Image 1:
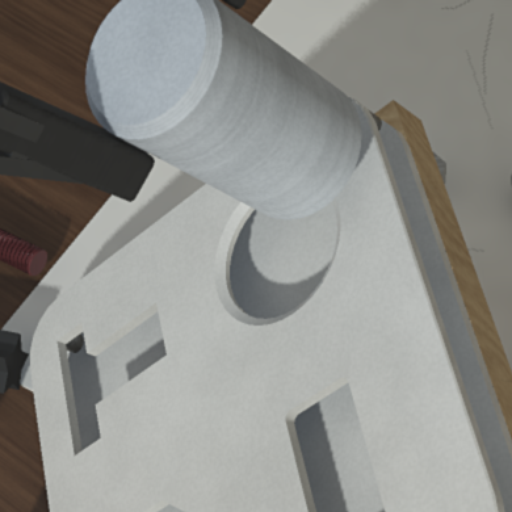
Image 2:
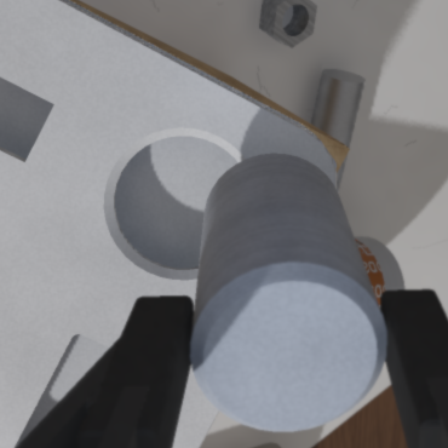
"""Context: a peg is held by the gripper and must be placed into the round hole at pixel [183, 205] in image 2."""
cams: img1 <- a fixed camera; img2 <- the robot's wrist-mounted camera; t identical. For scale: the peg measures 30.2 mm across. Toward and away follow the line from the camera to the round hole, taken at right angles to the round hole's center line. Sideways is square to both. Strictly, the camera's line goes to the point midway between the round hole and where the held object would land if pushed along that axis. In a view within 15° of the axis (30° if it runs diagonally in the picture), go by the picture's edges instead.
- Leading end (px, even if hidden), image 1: (302, 153)

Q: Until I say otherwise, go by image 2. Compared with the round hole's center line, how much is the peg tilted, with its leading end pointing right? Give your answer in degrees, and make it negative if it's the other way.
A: 0

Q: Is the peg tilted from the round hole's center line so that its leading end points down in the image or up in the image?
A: Up

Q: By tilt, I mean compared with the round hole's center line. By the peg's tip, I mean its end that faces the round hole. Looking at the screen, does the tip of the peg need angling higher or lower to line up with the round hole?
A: Lower

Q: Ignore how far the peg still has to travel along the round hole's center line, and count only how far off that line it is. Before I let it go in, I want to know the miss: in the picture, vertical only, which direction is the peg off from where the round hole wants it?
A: Down
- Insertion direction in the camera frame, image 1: [0.61, 0.29, 0.73]
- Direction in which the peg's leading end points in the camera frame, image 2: [-0.10, -0.33, 0.94]
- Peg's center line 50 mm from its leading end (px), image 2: (289, 344)
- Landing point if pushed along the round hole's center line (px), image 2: (271, 206)
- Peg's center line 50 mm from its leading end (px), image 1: (157, 61)
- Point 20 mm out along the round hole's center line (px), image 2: (175, 226)
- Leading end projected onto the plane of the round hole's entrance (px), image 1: (329, 169)
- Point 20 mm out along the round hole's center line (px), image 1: (212, 213)
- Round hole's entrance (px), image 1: (275, 247)
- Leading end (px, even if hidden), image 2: (273, 215)

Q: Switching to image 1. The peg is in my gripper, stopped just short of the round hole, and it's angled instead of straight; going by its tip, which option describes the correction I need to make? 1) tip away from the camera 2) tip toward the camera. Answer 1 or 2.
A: 2
